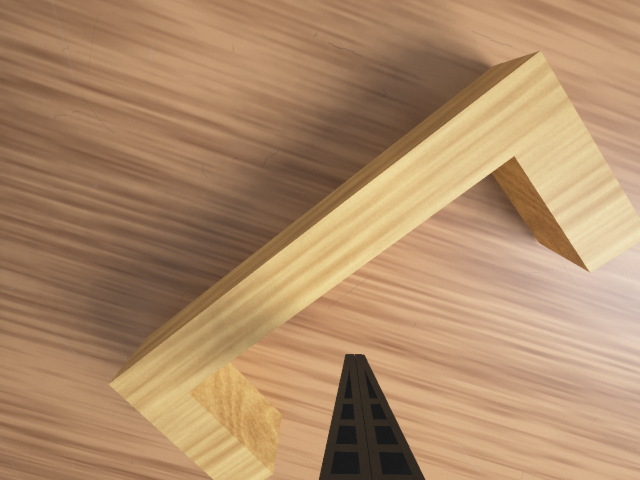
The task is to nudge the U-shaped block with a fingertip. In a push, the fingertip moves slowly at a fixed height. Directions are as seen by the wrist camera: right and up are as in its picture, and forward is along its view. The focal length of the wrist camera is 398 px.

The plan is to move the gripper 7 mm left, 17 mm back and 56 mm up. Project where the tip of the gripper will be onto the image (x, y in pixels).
[334, 205]

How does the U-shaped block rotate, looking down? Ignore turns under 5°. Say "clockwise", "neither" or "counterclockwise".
neither

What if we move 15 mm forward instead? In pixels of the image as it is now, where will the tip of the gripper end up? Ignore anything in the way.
[351, 357]

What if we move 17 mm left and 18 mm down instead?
[305, 420]
